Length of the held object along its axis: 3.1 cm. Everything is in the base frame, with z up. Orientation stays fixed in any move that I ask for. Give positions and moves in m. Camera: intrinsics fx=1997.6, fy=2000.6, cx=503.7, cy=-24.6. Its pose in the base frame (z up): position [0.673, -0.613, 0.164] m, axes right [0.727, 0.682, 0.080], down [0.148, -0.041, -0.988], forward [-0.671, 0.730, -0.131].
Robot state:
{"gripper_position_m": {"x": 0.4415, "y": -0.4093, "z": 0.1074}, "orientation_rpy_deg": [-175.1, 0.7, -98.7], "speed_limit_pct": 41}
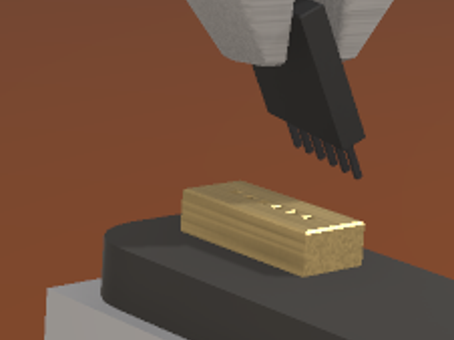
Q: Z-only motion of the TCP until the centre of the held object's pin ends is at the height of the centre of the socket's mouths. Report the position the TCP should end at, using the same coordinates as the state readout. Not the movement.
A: {"x": 0.4415, "y": -0.4093, "z": 0.1035}
